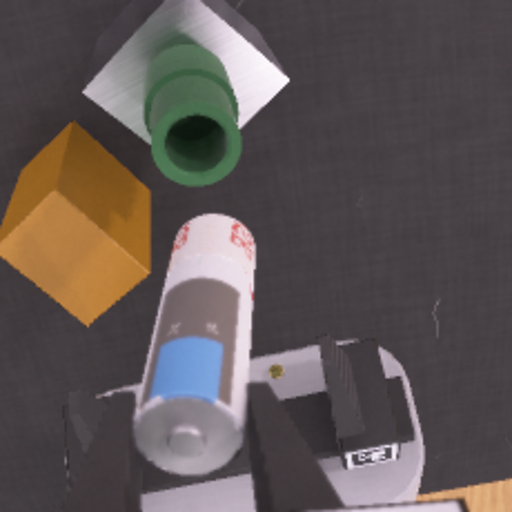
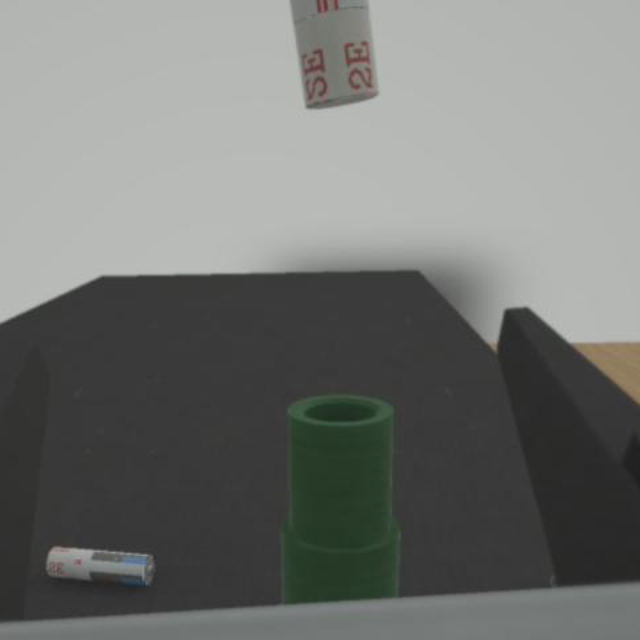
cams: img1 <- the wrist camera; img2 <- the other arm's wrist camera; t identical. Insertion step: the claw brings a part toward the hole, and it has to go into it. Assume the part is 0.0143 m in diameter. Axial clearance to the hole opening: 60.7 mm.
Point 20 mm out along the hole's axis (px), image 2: (340, 315)
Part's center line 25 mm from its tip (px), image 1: (203, 327)
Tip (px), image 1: (214, 249)

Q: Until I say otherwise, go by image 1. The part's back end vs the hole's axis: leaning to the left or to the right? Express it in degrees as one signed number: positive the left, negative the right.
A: 8

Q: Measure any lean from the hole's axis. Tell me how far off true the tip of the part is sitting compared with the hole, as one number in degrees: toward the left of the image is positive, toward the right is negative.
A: -8°
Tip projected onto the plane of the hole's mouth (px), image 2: (341, 406)
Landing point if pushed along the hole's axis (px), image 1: (196, 136)
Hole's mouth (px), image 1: (196, 145)
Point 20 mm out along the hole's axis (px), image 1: (201, 175)
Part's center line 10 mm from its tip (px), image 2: (335, 46)
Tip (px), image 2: (342, 102)

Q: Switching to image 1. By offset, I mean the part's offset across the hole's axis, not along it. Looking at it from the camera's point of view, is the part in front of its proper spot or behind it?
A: front

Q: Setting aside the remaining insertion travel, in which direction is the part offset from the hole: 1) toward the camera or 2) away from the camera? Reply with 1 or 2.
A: 1
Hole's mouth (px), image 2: (340, 409)
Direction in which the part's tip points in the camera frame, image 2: [0.17, 0.95, 0.26]
